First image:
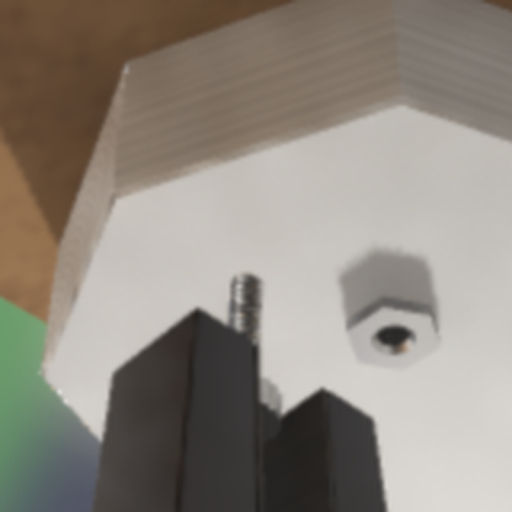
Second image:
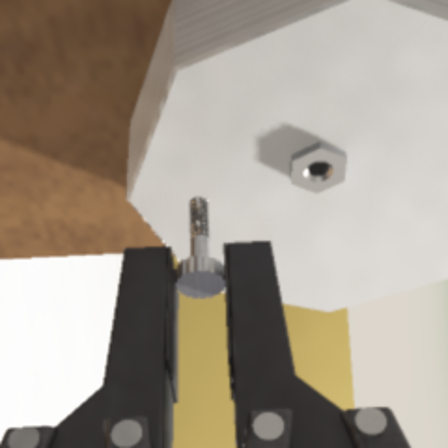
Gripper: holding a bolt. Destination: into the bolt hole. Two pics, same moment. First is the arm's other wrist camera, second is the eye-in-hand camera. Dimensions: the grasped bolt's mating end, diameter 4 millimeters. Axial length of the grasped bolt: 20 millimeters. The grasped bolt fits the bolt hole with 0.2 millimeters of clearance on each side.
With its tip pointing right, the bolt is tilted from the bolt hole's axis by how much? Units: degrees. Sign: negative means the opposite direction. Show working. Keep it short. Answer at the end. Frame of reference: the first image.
Tip at (247, 283)
10 mm back along its center line: (243, 348)
If it were straight, that would be at (246, 346)
The difference has a component of 3.2 px left
At about 8.74 px/mm, that's 3.2 / 8.74 = 0.4 mm
Its back end leans asin(0.4 / 10) = 2° that way, so its tip points right
Final answer: +2
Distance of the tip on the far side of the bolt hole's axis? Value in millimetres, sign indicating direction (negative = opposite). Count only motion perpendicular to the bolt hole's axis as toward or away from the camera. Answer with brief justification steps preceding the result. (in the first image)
The first image: tip at (247, 283), bolt hole at (393, 340)
The second image: tip at (198, 202), bolt hole at (318, 171)
Let g be the gap along the axis, d the offset away from the first image's camera, and s the offset to the right in the first image
s ≈ -18.1 mm
In the first image it looks -8.0 mm out along the axis: 0.75 g + 0.66 d + 0.05 s = -8.0
In the second image it looks -24.9 mm across the axis (right is positive): 0.61 d + 0.79 s = -24.9
Solving: g = 5.8 mm, d = -17.4 mm
Final answer: -17.4
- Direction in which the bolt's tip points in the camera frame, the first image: [0.02, -0.82, 0.57]
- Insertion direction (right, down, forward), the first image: [-0.02, -0.80, 0.60]
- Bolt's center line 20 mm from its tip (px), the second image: (200, 283)
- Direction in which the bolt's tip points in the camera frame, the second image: [-0.05, -0.84, 0.55]
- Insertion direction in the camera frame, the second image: [-0.05, -0.81, 0.59]
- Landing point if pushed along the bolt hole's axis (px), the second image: (198, 182)
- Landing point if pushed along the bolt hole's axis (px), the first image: (248, 249)
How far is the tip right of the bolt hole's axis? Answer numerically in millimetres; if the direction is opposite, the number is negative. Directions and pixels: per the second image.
-25.0
